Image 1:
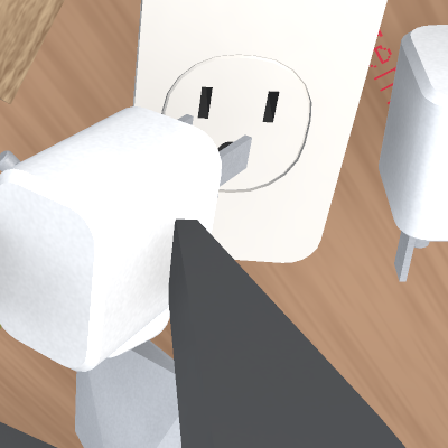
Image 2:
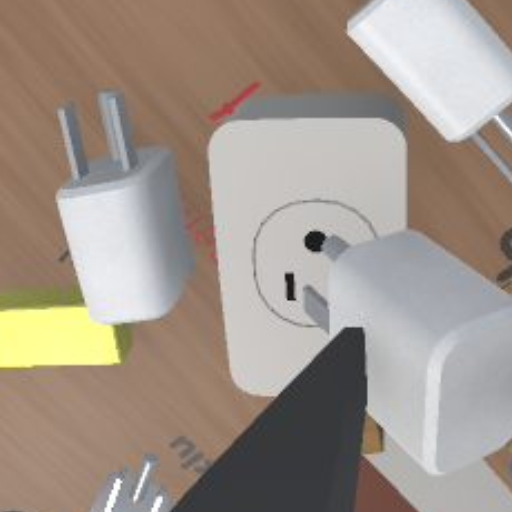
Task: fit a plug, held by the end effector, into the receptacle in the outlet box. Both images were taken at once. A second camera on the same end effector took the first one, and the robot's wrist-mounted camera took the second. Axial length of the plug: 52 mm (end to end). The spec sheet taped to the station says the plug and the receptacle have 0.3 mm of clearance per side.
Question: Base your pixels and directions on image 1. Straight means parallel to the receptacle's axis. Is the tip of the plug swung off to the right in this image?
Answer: Yes.
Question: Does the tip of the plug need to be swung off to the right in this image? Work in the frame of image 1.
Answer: No.
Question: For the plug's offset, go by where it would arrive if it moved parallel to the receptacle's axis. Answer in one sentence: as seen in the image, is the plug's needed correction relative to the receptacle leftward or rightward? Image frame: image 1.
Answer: Its needed correction is rightward.
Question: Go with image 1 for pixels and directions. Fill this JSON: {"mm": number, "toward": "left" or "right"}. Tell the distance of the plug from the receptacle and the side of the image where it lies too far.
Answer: {"mm": 4.5, "toward": "left"}
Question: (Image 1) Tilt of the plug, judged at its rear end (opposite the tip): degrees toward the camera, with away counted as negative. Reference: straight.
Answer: 15.2°
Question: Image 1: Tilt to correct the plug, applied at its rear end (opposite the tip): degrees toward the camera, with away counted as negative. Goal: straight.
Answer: -15.2°
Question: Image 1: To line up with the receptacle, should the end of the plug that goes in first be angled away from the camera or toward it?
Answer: toward
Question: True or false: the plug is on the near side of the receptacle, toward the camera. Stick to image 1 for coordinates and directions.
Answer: False
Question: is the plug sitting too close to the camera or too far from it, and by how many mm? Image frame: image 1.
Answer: too far from the camera, 2.1 mm
